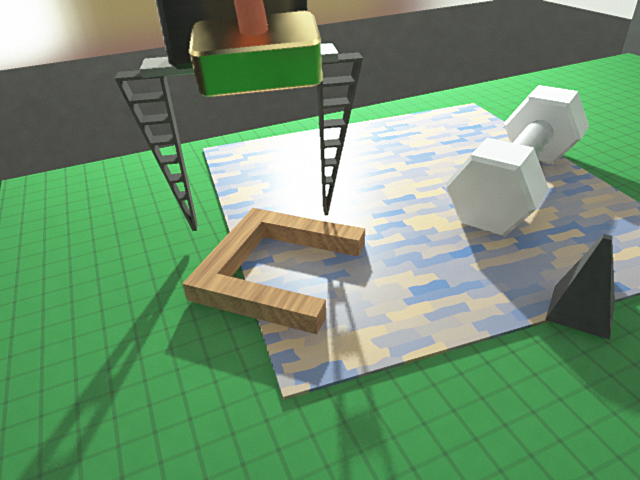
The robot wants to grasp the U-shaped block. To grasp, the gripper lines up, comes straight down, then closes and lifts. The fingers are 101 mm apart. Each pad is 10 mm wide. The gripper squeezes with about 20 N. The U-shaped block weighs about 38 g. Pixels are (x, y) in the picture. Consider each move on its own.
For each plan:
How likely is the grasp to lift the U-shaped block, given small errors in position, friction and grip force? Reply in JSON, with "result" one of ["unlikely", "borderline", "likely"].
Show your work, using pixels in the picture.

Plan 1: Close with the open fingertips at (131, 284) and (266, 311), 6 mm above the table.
Way in: a finger hits the U-shaped block at (268, 295).
Answer: {"result": "unlikely"}

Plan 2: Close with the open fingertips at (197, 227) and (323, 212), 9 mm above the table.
Way in: clear.
The fingers overlap it by 6 mm from their tips.
They meet a corner or a slope.
That's too steep for friction to hold.
Answer: {"result": "unlikely"}
